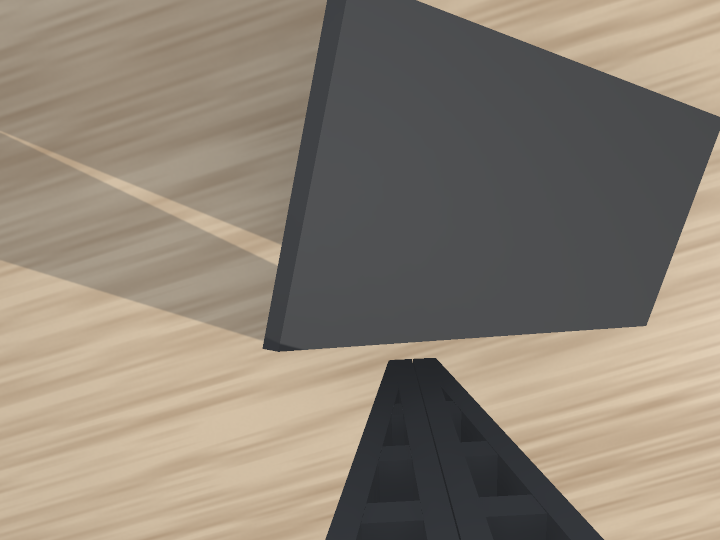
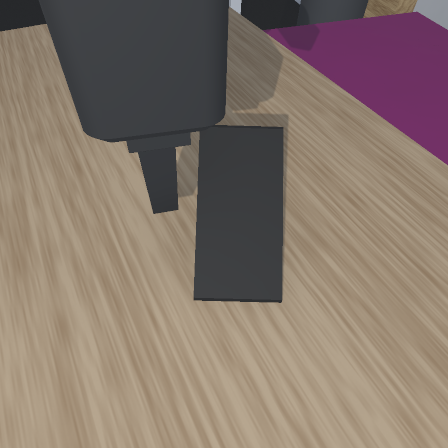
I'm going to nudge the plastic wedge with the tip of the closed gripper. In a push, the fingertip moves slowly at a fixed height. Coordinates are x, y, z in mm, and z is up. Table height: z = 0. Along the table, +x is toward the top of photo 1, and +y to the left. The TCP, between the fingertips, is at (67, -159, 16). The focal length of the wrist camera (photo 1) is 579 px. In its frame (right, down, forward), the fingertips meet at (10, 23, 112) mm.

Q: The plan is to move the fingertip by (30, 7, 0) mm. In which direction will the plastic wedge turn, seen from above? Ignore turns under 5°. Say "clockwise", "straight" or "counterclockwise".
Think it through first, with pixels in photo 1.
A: The push goes from (413, 391) to (375, 242).
In photo 1, it goes mostly up.
The center of mass is at (463, 186).
The push's line passes left of the center of mass.
Pushing up, left of the center of mass, turns it clockwise.
Answer: clockwise
